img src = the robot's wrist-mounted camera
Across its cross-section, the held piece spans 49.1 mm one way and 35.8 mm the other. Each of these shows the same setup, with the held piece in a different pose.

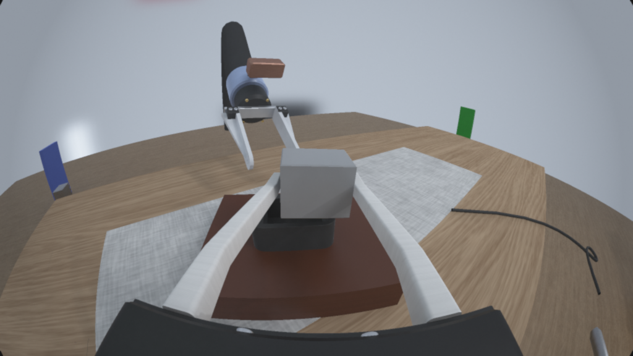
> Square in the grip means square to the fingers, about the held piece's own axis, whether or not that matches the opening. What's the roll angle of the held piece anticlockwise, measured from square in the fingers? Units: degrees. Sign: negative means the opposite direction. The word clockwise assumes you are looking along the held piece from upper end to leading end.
7
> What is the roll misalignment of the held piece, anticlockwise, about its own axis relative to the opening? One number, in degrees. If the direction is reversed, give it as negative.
-1
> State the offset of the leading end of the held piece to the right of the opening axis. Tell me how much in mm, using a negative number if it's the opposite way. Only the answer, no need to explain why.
15
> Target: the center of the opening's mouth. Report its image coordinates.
(294, 209)
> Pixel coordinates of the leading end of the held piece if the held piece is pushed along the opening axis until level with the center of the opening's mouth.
(312, 218)

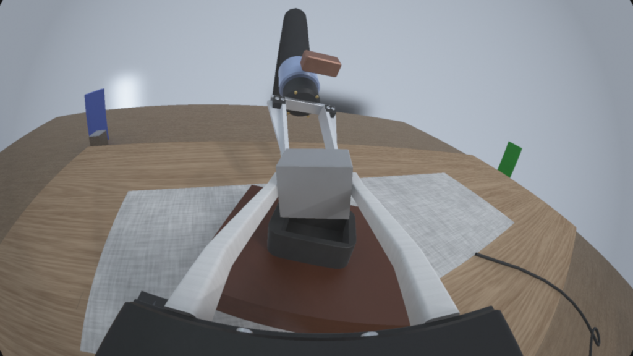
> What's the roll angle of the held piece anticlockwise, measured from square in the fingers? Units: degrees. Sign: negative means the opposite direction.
-2
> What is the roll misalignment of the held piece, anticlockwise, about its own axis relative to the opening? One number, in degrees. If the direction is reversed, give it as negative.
3
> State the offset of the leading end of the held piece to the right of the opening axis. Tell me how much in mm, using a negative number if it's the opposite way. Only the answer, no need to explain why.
-4
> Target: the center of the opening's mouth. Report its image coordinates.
(317, 221)
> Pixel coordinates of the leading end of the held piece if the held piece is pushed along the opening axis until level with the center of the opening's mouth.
(312, 220)

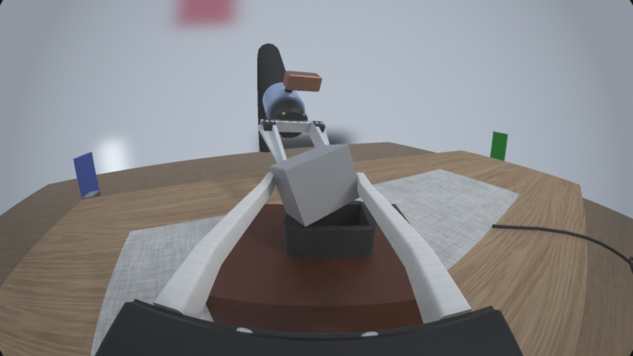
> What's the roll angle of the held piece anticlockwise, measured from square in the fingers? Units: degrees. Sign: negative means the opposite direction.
30
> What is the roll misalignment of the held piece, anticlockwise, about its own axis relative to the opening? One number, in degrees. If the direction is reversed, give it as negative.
30
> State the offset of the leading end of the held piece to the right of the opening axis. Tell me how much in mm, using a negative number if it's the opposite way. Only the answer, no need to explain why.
-7
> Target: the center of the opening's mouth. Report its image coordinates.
(332, 214)
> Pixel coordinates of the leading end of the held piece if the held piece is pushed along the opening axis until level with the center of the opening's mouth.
(323, 216)

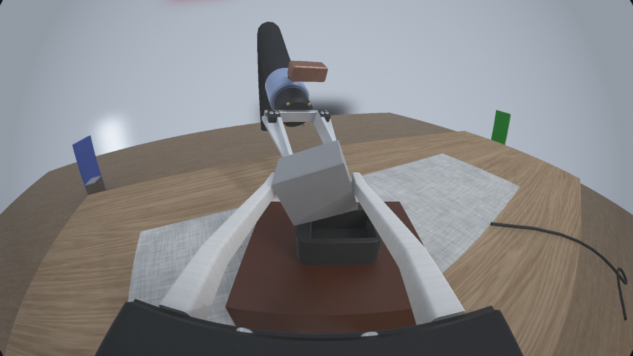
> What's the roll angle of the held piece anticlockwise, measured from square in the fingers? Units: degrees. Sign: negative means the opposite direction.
1
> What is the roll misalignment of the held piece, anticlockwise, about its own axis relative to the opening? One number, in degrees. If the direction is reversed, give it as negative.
0
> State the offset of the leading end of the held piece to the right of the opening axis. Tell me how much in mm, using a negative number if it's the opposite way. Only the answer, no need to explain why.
-14
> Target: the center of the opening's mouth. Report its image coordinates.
(341, 223)
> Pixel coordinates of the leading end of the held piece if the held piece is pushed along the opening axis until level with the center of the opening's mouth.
(324, 223)

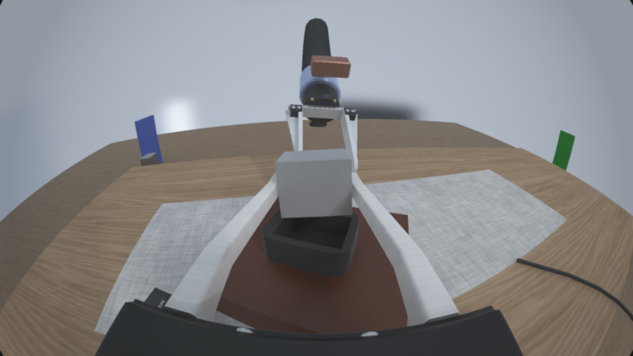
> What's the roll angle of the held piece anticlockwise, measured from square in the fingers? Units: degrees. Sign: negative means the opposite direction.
0
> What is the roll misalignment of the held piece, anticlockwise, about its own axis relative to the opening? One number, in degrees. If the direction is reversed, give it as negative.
17
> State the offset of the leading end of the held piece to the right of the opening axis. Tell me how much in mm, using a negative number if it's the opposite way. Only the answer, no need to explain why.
2
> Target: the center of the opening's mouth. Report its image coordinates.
(314, 225)
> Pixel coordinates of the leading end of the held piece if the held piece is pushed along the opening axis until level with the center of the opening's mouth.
(317, 221)

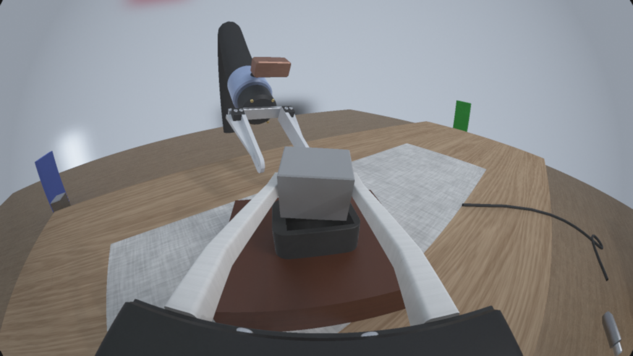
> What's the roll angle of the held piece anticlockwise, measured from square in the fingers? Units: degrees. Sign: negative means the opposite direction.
0
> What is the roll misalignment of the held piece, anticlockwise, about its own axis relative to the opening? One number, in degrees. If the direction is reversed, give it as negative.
-10
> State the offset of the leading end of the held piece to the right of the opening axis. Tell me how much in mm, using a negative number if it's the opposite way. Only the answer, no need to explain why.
-2
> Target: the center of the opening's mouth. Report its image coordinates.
(317, 213)
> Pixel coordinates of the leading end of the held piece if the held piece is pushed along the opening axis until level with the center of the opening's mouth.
(314, 213)

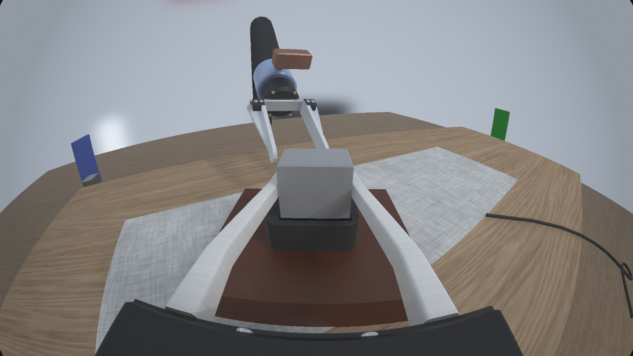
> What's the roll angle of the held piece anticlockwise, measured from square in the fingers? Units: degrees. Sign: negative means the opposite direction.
0
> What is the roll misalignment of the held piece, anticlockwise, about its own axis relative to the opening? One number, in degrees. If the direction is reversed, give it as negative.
0
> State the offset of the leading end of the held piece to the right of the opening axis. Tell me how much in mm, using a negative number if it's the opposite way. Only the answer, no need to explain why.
0
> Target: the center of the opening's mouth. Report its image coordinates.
(315, 206)
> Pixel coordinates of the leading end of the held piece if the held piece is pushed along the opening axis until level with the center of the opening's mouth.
(315, 206)
